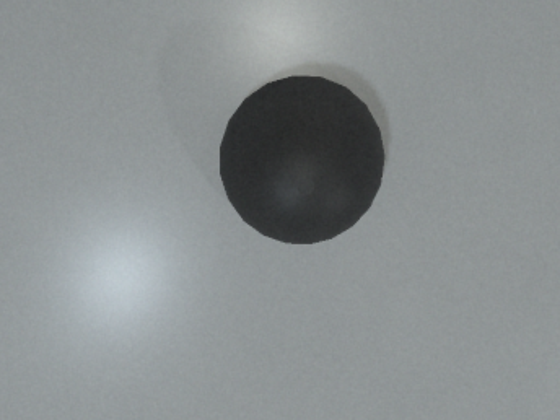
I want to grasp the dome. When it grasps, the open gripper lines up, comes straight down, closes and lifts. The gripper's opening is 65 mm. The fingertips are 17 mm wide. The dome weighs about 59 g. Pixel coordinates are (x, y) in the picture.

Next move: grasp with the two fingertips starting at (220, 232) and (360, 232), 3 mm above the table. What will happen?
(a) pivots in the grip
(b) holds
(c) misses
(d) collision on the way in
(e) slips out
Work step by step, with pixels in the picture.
Way in: clear.
The fingers overlap it by 25 mm from their tips.
They meet a corner or a slope.
That's too steep for friction to hold.
Answer: e
